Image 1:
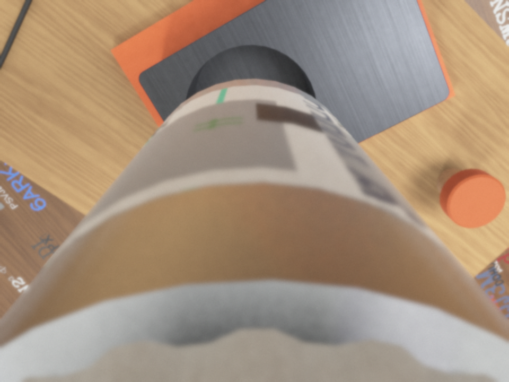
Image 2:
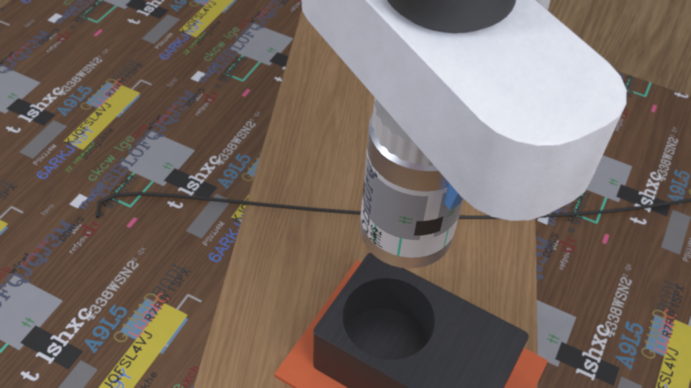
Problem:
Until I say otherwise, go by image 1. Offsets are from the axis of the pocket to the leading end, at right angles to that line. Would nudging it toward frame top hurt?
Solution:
Yes
